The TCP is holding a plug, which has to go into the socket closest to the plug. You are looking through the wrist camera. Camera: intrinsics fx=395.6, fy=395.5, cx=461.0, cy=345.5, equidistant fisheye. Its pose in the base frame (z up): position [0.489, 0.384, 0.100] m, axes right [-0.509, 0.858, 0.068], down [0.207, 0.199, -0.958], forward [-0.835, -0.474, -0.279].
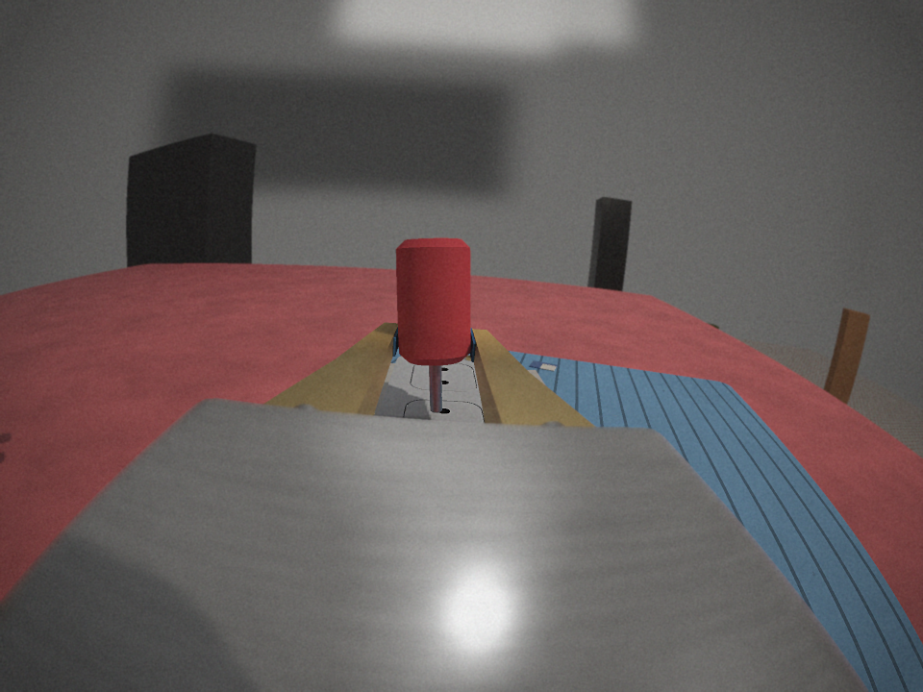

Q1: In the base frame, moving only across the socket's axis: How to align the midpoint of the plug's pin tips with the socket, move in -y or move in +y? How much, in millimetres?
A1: +y, 2 mm
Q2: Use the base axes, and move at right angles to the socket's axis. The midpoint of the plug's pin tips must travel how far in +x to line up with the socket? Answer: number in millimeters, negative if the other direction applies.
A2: -2
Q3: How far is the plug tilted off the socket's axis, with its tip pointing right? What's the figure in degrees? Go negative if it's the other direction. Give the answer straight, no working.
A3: 4.3
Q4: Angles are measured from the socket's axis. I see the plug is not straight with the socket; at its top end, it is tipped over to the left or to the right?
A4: It is tipped to the left.
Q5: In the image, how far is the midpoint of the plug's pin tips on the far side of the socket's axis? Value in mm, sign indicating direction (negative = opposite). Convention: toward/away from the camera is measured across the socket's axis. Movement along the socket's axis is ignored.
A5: -1
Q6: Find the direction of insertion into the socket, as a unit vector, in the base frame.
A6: [0.00, 0.00, -1.00]
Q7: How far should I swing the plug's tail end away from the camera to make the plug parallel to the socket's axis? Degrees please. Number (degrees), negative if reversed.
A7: -4.3
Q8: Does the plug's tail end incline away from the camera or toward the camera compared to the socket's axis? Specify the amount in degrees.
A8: away, 4.3°
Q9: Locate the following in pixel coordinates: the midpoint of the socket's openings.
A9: (443,421)
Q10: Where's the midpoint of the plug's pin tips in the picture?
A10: (436,402)
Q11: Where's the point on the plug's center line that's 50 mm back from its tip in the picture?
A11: (433,269)
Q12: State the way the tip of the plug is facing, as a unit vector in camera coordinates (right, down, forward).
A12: [0.01, 0.98, 0.21]
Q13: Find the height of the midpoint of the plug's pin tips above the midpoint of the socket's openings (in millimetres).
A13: 9 mm
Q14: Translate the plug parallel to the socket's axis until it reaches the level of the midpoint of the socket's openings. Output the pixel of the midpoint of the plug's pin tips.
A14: (435,421)
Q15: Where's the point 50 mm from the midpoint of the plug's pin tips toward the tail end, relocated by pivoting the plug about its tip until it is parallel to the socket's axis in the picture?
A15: (443,270)
